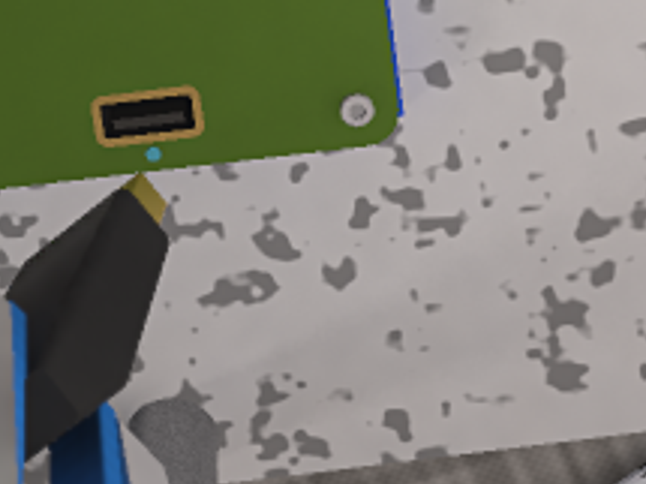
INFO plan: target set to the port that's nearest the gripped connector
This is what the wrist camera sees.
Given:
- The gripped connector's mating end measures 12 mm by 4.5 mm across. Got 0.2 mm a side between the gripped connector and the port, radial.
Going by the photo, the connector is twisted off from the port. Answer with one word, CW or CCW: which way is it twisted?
CCW

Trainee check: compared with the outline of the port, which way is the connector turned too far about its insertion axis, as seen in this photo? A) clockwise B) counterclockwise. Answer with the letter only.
B

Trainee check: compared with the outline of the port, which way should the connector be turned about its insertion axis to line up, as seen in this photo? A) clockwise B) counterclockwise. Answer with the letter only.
A

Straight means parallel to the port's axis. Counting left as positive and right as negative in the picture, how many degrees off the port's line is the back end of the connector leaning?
5°

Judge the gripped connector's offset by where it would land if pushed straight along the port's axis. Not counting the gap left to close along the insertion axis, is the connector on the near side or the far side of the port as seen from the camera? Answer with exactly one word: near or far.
near

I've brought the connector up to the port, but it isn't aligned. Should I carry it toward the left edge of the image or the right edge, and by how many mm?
The right edge, 2.6 mm

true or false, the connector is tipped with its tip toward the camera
false
